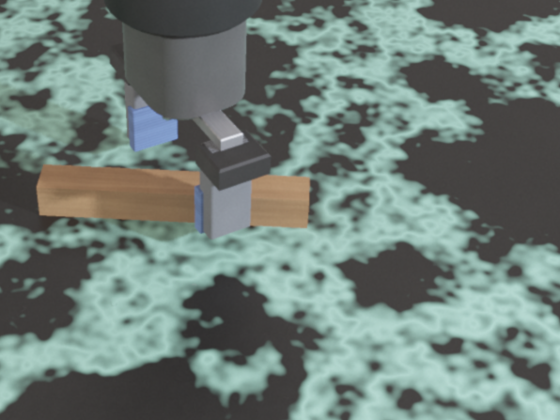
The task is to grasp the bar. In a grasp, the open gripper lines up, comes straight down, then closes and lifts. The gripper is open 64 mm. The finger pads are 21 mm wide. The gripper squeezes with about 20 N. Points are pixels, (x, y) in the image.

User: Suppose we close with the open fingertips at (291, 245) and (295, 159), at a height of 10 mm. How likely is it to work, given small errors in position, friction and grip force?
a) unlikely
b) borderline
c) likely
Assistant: c
